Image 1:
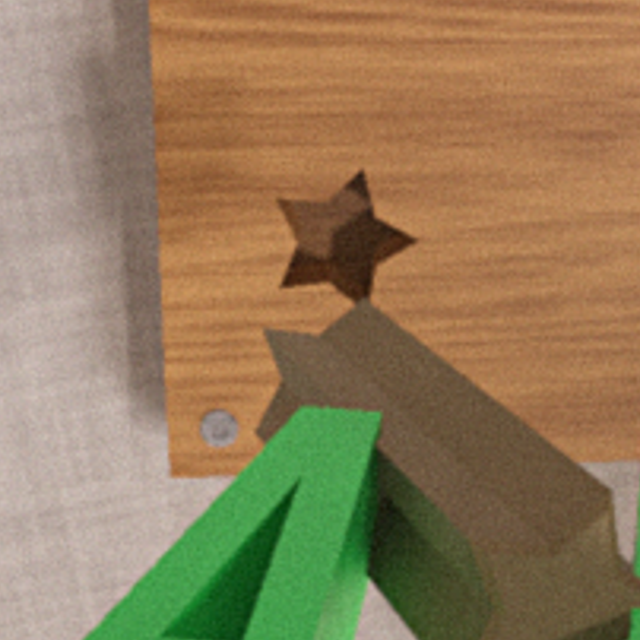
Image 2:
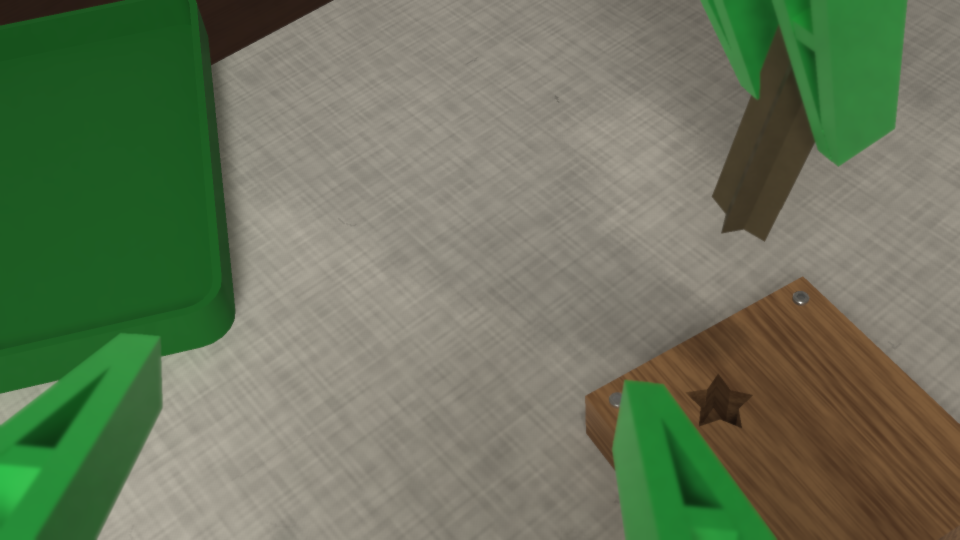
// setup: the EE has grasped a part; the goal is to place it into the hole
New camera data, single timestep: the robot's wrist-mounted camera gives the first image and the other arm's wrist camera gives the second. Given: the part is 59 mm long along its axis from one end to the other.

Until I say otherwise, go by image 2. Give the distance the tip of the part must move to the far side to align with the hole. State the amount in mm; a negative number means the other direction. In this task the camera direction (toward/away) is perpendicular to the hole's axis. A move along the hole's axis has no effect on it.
1

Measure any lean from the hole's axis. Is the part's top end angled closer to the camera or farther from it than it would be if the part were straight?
It's angled closer to the camera.

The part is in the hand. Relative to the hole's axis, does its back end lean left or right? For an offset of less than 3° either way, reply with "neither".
right

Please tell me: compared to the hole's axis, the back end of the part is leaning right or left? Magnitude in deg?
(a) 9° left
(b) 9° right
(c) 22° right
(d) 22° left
b

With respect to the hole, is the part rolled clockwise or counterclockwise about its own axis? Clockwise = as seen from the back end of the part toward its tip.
clockwise
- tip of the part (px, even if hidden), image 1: (328, 379)
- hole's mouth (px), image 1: (340, 242)
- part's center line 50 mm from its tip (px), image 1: (517, 565)
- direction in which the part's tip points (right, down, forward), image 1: [-0.36, -0.16, 0.92]
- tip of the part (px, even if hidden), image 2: (744, 214)
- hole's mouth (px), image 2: (719, 402)
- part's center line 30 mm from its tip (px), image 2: (787, 119)
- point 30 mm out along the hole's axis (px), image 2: (730, 325)
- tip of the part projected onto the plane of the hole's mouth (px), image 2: (717, 404)
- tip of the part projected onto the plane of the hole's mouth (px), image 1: (342, 248)

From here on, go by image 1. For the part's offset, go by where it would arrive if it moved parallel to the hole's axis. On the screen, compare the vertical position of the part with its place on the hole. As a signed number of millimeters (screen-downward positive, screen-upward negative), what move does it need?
-1 mm

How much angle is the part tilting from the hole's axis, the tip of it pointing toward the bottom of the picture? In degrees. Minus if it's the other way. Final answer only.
-1
